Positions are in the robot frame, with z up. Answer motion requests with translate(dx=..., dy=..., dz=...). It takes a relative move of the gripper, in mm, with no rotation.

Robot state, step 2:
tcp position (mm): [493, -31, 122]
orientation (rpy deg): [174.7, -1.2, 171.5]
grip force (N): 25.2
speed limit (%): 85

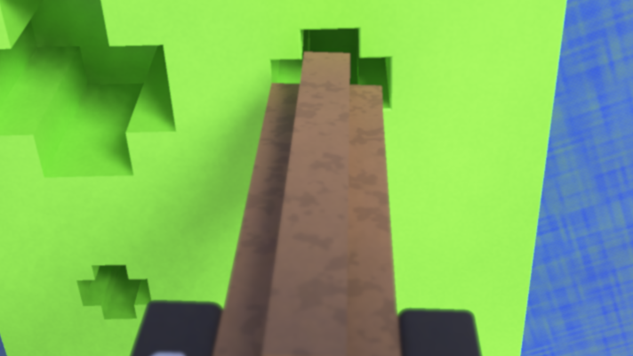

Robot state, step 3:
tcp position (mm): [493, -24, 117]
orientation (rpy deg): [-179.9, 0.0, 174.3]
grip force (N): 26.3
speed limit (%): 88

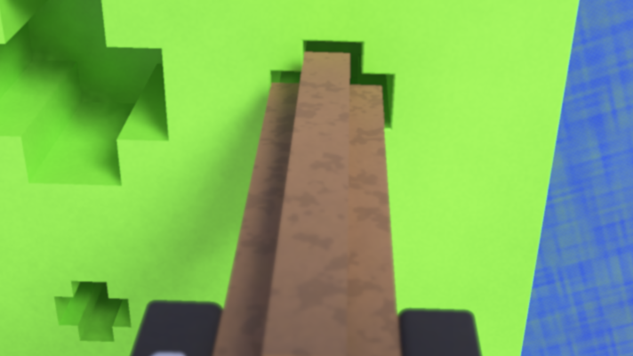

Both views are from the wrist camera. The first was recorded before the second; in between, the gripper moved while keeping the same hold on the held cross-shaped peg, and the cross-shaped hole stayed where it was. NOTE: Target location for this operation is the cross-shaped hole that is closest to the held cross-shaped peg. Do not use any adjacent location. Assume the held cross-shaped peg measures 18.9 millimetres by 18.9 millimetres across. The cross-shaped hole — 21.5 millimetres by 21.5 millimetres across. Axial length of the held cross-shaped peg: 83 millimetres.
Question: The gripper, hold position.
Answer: translate(dx=0, dy=0, dz=0)

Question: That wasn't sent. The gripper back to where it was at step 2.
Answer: translate(dx=0, dy=-7, dz=5)
